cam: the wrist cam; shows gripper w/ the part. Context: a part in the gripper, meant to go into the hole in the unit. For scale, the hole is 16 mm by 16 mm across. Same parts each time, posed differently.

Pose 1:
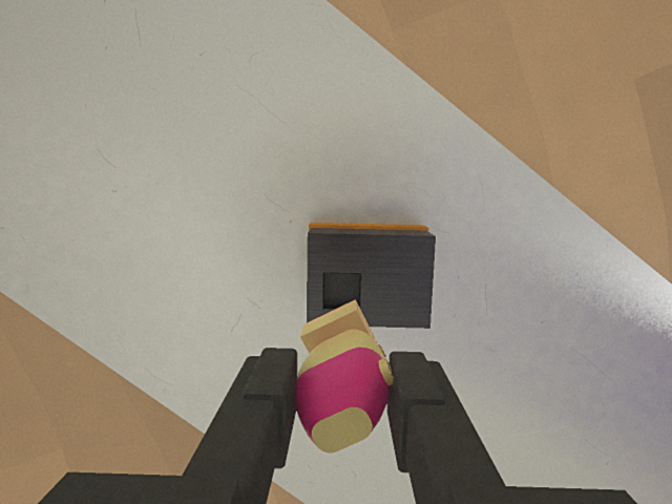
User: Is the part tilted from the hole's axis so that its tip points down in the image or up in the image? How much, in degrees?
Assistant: 0°
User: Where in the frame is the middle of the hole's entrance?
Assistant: (341, 291)

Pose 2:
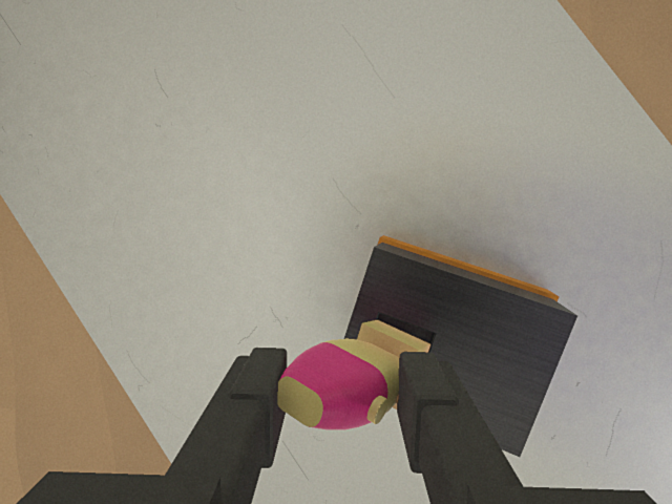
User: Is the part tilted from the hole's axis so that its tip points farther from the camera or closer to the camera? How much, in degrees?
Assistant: farther, 3°
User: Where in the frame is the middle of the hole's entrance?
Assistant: (397, 349)

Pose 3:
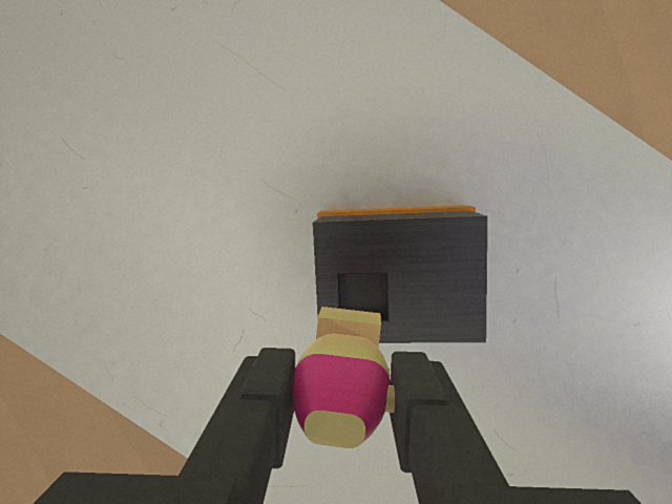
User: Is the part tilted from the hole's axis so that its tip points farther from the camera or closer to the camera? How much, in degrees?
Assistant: farther, 1°
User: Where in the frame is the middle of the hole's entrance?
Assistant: (362, 297)

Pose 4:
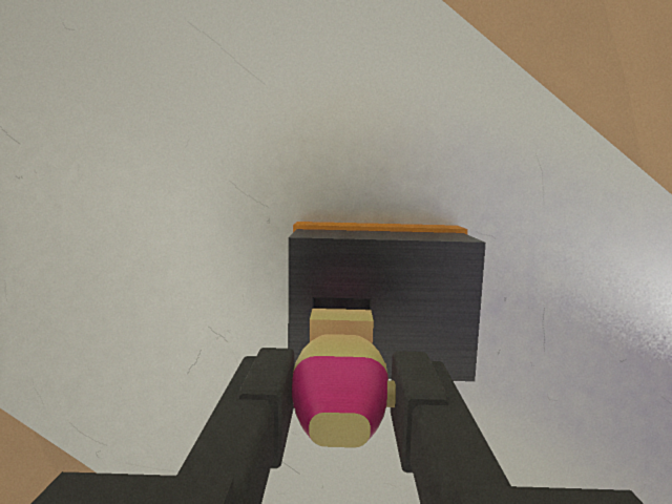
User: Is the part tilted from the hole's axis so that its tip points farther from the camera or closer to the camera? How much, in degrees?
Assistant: 0°
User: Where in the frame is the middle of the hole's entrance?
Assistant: (341, 326)

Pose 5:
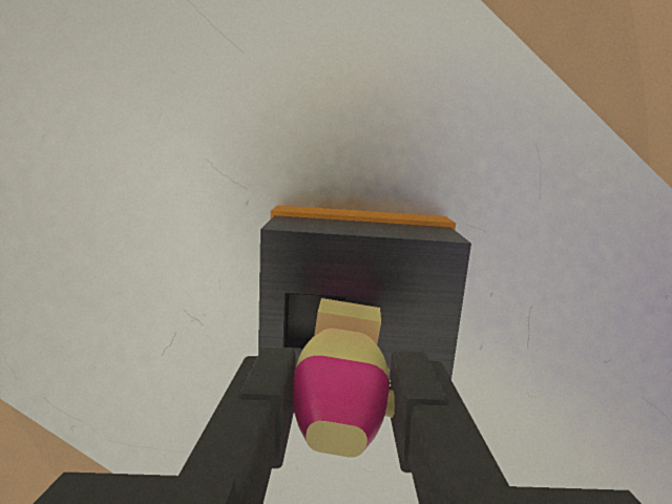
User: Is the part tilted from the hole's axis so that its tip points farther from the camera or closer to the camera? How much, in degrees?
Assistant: 0°
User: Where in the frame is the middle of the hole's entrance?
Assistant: (314, 323)

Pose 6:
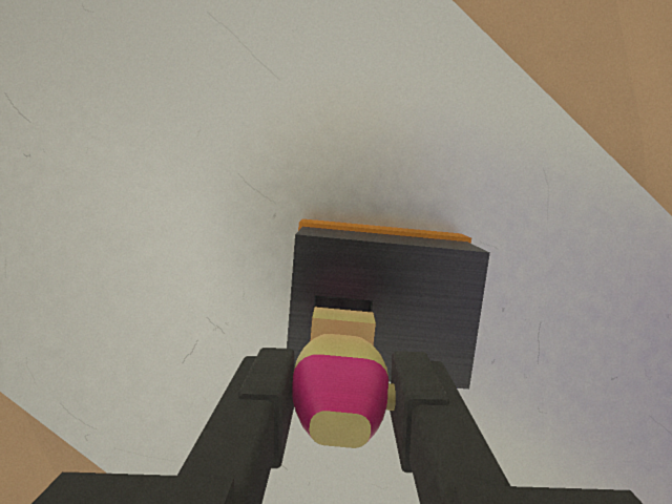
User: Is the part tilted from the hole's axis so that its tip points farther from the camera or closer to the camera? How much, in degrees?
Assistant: 0°
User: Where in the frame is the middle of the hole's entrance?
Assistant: (341, 326)

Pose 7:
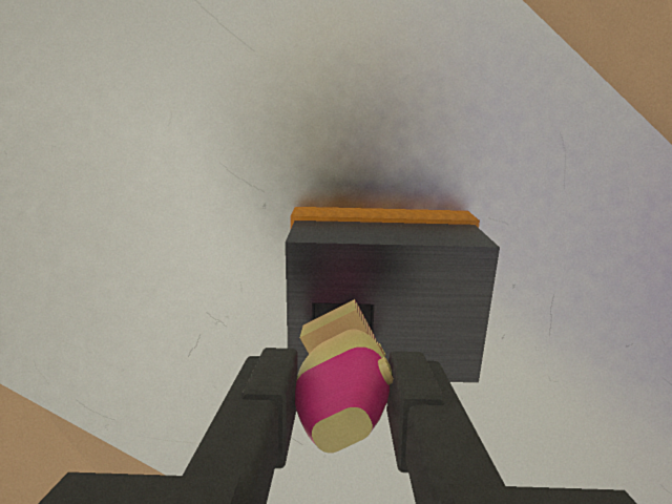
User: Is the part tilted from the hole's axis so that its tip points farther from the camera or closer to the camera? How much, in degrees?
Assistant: farther, 10°
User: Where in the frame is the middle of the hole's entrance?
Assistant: (342, 331)
